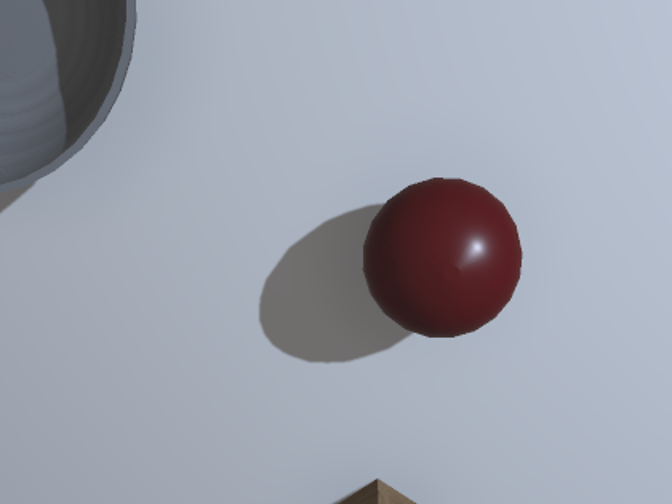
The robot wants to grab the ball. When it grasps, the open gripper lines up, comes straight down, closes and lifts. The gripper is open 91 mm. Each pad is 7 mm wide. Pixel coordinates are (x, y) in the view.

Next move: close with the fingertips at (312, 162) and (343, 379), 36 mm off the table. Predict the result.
The fingers miss it, and close on air.
